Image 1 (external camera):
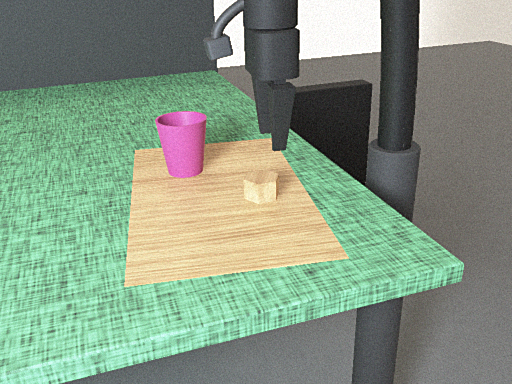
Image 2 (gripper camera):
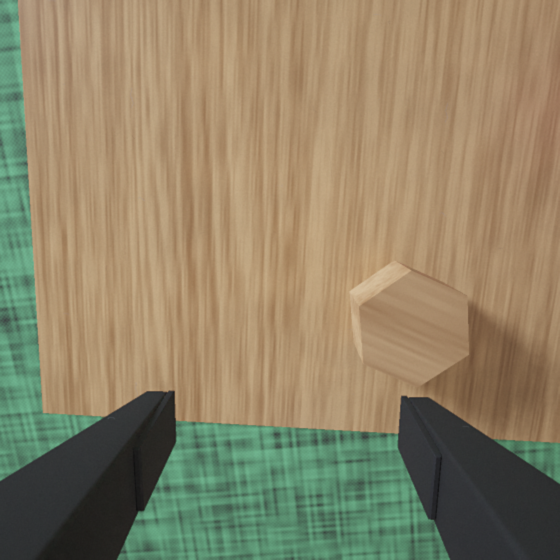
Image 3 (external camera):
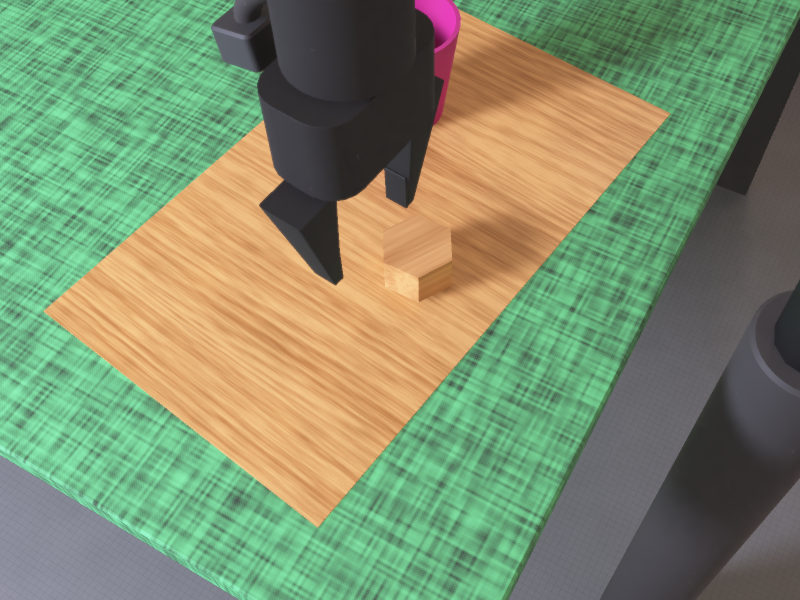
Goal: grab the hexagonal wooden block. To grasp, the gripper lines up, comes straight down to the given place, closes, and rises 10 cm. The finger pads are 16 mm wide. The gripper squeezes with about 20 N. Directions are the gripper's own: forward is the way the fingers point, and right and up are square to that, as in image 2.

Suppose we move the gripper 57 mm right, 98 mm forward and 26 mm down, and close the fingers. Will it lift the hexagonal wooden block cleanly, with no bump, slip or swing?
No

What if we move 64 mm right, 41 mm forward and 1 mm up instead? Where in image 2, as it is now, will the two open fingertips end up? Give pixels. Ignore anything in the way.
[371, 363] and [541, 366]

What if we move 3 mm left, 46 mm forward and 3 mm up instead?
[199, 350] and [362, 353]
